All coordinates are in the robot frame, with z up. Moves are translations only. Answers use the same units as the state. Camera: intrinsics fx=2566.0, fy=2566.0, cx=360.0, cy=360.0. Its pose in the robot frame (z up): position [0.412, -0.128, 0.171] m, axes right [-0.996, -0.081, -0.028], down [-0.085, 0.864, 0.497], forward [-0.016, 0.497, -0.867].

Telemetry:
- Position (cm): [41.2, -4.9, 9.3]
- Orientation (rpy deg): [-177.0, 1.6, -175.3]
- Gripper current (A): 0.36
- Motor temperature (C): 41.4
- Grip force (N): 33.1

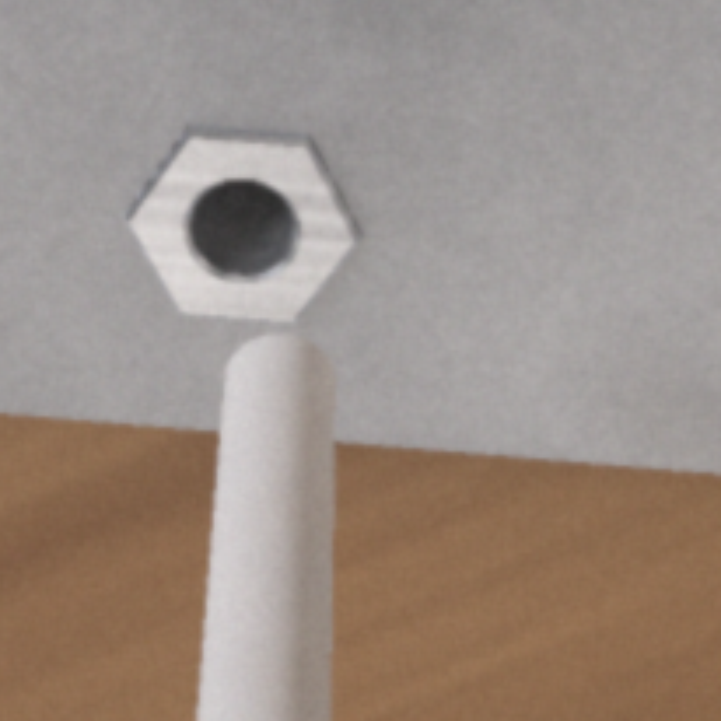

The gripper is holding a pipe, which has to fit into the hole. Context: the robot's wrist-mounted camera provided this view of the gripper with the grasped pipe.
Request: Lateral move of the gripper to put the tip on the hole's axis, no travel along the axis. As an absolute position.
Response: [41.6, -4.6, 9.3]

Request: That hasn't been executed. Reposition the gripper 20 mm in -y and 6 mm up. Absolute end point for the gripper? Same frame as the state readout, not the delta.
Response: [41.2, -6.9, 9.9]
